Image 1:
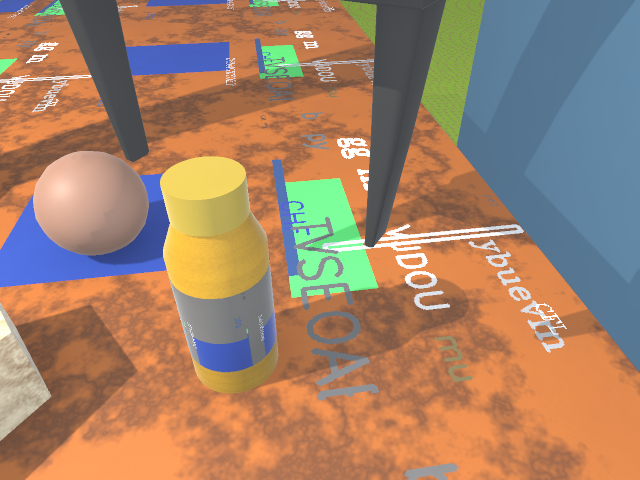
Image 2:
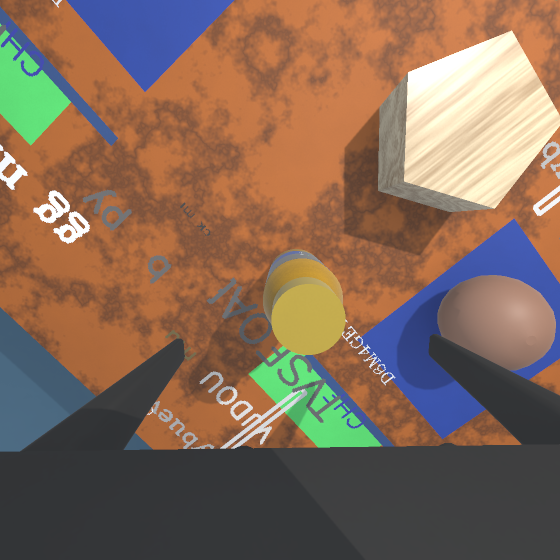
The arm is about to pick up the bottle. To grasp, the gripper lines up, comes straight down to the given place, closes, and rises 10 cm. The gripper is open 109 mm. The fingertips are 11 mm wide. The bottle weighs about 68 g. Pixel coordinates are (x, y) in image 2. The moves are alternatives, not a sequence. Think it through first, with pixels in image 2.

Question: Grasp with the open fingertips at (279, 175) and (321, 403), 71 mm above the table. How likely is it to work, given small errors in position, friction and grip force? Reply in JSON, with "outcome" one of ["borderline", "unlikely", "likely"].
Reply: Way in: clear.
The fingers overlap it by 25 mm from their tips.
Width at the pads: 33 mm
Once gripped, the pads press on it about 25° from head-on.
Weight: about 68 g
Center of mass: (299, 289), 1 mm horizontally from the middle of where it's gripped
The pads can hold that.
Answer: {"outcome": "likely"}

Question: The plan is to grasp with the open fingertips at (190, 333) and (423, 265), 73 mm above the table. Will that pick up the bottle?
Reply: Way in: clear.
The fingers overlap it by 22 mm from their tips.
Width at the pads: 31 mm
Once gripped, the pads press on it about 25° from head-on.
Weight: about 68 g
Center of mass: (299, 289), 2 mm horizontally from the middle of where it's gripped
The pads can hold that.
Answer: Yes

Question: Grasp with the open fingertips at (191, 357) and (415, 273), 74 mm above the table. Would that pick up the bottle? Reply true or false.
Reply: Way in: clear.
The fingers overlap it by 22 mm from their tips.
Width at the pads: 32 mm
Once gripped, the pads press on it about 25° from head-on.
Weight: about 68 g
Center of mass: (299, 289), 5 mm horizontally from the middle of where it's gripped
The pads can hold that.
Answer: true

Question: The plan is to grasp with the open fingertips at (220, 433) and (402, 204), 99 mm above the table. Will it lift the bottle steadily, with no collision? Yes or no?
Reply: Way in: clear.
Between the pads: nothing. They close 3 mm short of it.
Answer: No

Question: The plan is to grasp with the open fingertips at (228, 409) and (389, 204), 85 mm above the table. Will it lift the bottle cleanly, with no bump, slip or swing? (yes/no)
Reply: Way in: clear.
The fingers overlap it by 10 mm from their tips.
Width at the pads: 27 mm
Once gripped, the pads press on it head-on.
Weight: about 68 g
Center of mass: (299, 289), 0 mm horizontally from the middle of where it's gripped
The pads can hold that.
Answer: yes
